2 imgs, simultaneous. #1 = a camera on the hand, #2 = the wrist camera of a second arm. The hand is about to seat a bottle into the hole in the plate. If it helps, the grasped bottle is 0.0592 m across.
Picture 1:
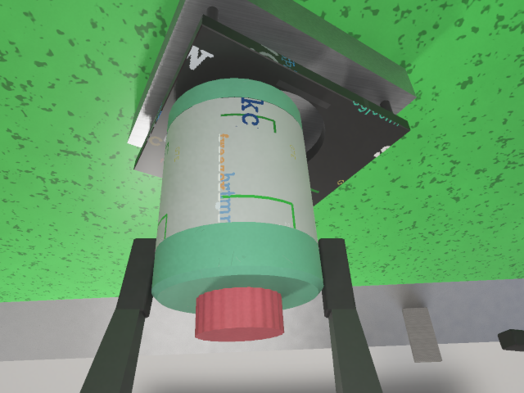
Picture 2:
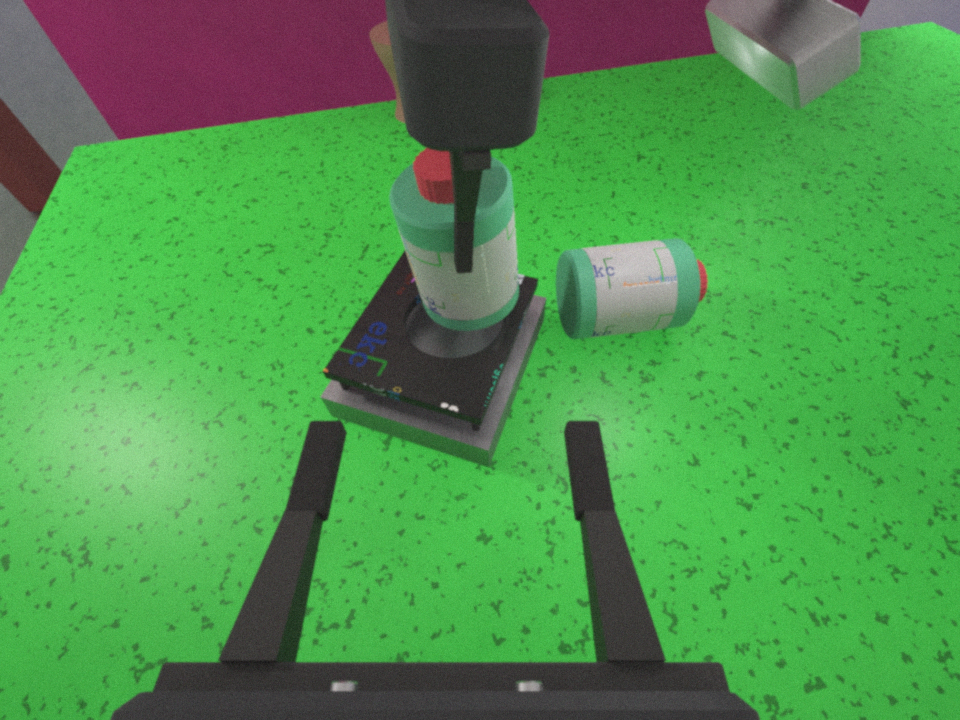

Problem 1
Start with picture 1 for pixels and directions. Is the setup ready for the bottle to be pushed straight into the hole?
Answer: No. Swing the bottle's rear end 5.0° to the near side, pivoting on its leading end. Shift the bottle 13 mm right and 13 mm to the far side. Then guide it straight in.
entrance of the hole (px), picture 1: [263, 138]
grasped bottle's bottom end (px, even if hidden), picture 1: [235, 125]
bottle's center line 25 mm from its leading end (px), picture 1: [236, 171]
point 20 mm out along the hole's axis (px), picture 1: [264, 170]
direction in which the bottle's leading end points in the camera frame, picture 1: [-0.05, -0.87, 0.49]
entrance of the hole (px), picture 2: [453, 317]
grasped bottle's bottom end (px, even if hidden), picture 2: [470, 294]
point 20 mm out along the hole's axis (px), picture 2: [450, 294]
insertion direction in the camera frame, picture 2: [0.03, 0.58, 0.82]
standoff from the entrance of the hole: 4 mm
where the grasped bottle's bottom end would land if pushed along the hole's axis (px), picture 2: [471, 299]
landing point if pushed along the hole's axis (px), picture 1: [235, 118]

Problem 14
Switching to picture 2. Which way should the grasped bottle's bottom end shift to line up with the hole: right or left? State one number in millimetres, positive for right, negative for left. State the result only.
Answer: -12

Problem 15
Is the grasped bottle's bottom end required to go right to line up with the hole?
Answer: no
